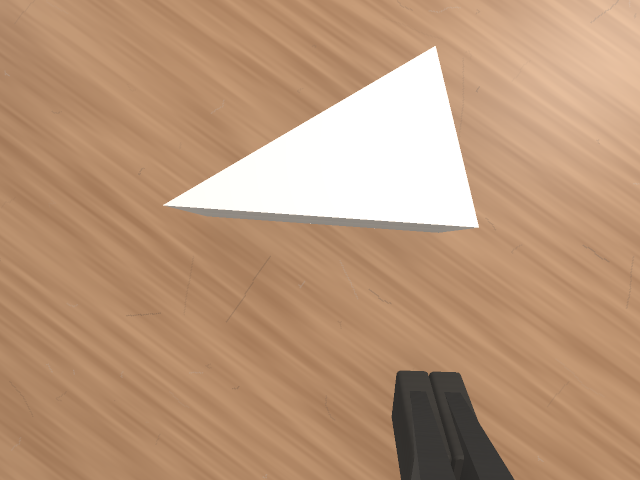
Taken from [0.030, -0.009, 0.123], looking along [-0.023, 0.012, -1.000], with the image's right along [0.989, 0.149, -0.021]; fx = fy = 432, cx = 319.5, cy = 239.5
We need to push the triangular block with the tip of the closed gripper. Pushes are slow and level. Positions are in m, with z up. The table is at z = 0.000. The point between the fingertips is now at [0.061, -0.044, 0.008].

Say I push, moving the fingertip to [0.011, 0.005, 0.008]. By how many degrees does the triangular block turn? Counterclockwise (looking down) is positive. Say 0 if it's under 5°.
-32

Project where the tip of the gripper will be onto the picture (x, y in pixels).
[266, 185]

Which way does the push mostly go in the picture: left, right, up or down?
up

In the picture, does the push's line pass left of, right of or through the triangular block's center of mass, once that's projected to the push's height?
Left of it
